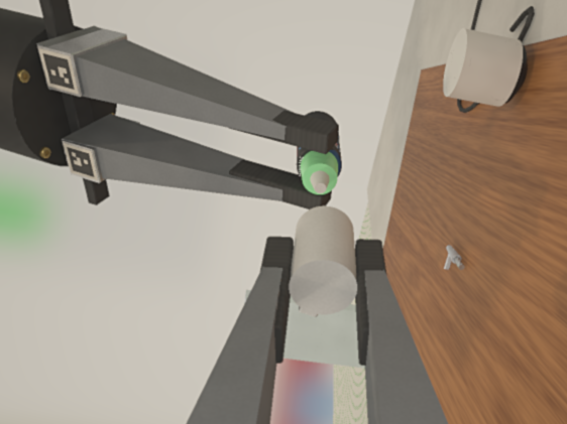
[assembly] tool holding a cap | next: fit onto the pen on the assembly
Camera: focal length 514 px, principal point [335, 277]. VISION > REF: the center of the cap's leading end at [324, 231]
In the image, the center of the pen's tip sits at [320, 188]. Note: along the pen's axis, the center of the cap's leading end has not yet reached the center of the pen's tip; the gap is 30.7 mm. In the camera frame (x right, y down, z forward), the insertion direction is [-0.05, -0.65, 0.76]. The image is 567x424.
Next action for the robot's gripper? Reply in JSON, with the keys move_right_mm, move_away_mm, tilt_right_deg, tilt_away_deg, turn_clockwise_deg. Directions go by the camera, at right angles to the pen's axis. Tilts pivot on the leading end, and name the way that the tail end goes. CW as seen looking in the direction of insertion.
{"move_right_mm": -0.8, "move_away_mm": 1.5, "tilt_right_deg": 2, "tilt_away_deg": 5, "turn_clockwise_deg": 0}
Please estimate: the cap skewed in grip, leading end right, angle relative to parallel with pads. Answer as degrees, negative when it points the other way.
0
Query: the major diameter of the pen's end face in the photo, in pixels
12
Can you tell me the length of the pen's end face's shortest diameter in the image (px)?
10
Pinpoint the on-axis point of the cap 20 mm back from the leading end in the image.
[323, 264]
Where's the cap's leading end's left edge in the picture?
[295, 232]
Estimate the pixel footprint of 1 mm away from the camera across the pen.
2.3
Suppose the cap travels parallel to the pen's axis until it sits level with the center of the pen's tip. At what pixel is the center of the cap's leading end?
[322, 185]
